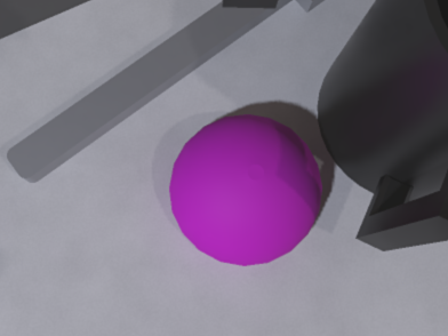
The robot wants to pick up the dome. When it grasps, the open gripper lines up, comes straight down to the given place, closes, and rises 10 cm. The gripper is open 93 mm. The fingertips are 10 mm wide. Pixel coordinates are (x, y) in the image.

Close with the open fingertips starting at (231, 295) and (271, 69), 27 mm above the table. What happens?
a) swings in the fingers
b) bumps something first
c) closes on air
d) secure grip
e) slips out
e
